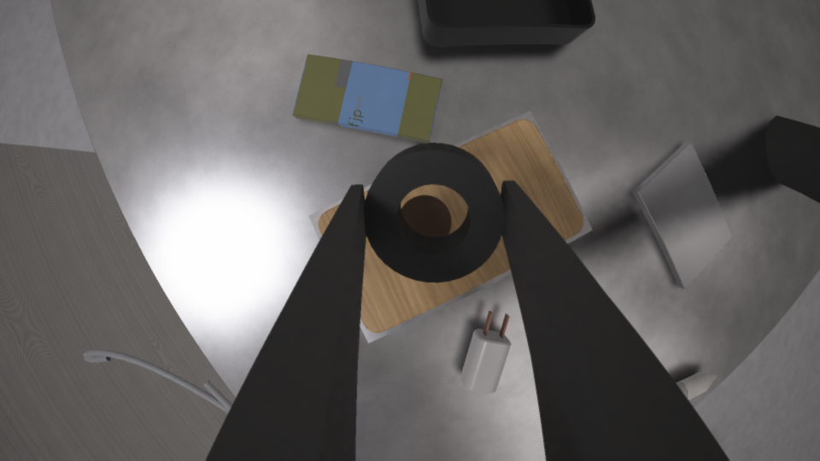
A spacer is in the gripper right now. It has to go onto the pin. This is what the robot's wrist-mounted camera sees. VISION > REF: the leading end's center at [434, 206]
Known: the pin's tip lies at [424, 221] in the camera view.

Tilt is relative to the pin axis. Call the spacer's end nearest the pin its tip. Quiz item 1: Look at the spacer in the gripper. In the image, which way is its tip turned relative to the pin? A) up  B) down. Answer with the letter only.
A
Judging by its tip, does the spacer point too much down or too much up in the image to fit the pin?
up
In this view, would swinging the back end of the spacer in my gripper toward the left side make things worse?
Yes
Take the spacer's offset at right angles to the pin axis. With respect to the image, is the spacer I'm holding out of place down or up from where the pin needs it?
up
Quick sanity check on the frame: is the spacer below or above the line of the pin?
Above
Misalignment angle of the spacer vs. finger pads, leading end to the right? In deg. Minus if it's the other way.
5
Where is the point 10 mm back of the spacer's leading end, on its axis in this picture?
[433, 215]
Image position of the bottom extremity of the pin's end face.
[424, 248]
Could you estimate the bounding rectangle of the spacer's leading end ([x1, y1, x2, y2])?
[371, 142, 498, 263]
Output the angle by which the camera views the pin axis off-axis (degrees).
6 deg
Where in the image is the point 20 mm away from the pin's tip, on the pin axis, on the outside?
[424, 215]
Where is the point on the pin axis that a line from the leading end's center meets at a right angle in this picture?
[424, 216]
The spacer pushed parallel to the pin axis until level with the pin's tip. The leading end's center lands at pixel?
[433, 212]
